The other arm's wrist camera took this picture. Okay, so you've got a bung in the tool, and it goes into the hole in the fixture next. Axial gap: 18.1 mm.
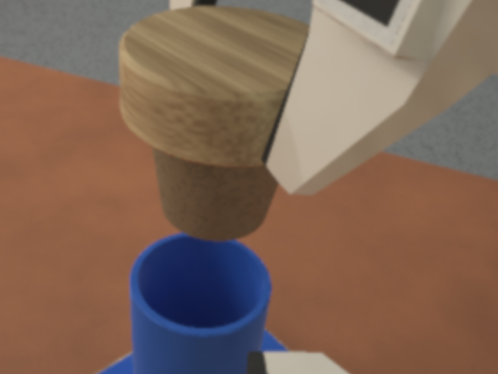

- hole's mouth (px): (200, 277)
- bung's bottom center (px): (213, 204)
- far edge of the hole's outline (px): (203, 235)
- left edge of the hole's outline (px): (138, 272)
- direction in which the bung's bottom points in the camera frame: [-0.04, 0.80, 0.60]
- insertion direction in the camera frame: [-0.02, 0.81, 0.58]
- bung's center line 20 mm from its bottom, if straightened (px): (219, 130)
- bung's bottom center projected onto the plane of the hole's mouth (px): (209, 261)
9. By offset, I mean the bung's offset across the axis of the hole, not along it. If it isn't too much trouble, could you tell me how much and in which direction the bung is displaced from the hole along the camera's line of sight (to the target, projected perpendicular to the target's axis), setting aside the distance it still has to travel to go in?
6 mm away from the camera
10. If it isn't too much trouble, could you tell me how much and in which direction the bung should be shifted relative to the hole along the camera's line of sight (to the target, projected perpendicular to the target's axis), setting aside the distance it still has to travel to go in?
6 mm toward the camera
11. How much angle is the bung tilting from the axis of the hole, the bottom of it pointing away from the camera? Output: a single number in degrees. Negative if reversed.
+1
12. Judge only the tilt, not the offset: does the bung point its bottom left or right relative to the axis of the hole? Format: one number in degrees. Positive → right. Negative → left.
-1
